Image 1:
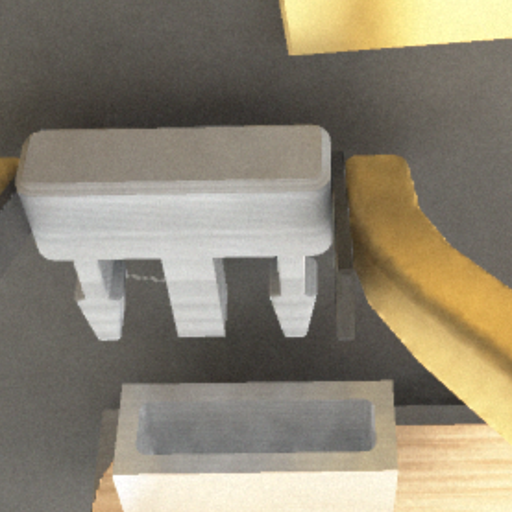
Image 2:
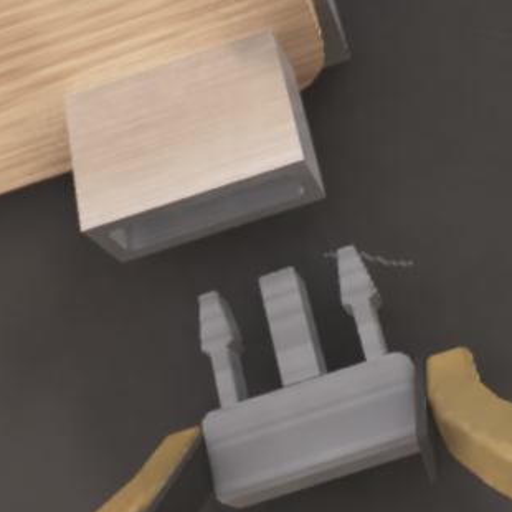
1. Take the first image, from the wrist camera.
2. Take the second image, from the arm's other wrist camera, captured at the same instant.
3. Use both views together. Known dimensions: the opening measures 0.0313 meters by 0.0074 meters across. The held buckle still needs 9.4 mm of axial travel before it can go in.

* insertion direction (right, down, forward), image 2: [-0.25, -0.90, 0.35]
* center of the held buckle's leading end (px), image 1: [203, 316]
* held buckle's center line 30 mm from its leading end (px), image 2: [322, 445]
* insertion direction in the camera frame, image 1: [0.00, 0.68, 0.73]
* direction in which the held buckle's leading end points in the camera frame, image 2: [-0.27, -0.90, 0.35]

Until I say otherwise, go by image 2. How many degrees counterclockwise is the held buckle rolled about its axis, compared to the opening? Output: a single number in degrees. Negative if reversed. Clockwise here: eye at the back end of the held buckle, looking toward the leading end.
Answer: 0
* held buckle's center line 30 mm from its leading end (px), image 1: [178, 180]
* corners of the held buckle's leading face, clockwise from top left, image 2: [197, 296], [353, 244], [361, 260], [212, 309]
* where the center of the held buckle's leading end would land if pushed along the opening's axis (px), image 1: [208, 352]
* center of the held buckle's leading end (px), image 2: [281, 277]
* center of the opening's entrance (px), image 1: [256, 426]
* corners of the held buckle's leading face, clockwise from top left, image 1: [103, 297], [306, 294], [306, 336], [97, 340]
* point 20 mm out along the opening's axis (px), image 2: [229, 325]
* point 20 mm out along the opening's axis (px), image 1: [250, 350]

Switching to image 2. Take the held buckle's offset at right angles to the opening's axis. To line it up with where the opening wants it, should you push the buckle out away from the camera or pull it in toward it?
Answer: Pull in
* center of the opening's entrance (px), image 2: [207, 213]

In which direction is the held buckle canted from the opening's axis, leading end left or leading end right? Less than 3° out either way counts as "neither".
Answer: neither
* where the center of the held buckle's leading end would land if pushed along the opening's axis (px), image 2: [270, 230]
